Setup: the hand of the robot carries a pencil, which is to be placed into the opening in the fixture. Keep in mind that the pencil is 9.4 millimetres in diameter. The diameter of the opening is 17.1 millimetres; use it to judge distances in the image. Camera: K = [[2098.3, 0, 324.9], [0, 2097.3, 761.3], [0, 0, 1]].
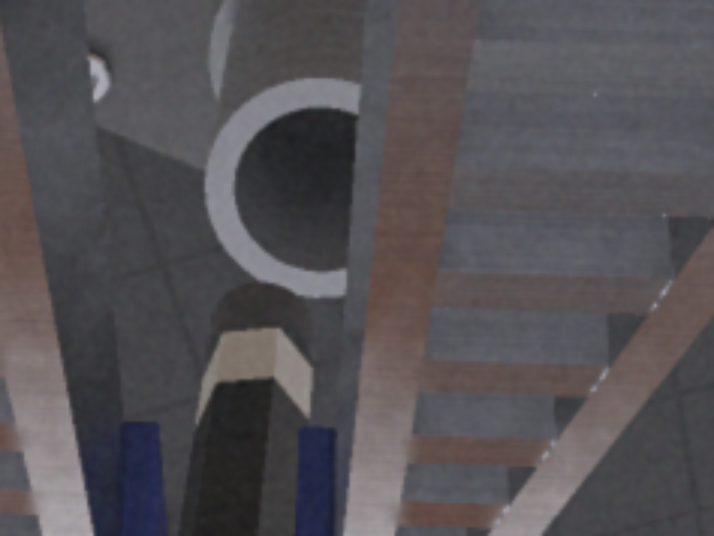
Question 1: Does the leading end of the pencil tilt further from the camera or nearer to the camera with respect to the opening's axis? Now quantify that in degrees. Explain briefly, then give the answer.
Leading end at (263, 326)
30 mm back along its center line: (243, 496)
If it were straight, that would be at (243, 509)
The difference has a component of 12.8 px nearer to the camera
At about 11.06 px/mm, that's 12.8 / 11.06 = 1.2 mm
Its rear end leans asin(1.2 / 30) = 2° that way, so its leading end points further from the camera
So: further, 2 degrees
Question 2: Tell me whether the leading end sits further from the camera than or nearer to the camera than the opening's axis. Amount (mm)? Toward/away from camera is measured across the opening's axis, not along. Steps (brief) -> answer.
Leading end at (263, 326), opening at (320, 191)
Gap along the axis ≈ 26.4 mm
Pushed straight in, it lands at (276, 199)
Its miss has a component of 12.7 px further from the camera
Scale that way ≈ 9.66 px/mm
Offset = 12.7 / 9.66 = 1.3 mm
So: further, 1.3 mm
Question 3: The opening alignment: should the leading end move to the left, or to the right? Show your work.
Leading end at (263, 326), opening at (320, 191)
Gap along the axis ≈ 26.4 mm
Pushed straight in, it lands at (276, 199)
Its miss has a component of 42.9 px to the left
Scale that way ≈ 10.24 px/mm
Offset = 42.9 / 10.24 = 4.2 mm
So: right
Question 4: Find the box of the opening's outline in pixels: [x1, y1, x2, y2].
[233, 106, 407, 271]
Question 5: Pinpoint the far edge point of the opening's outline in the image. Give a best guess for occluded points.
(313, 271)
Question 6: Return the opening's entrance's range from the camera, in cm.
21.2 cm
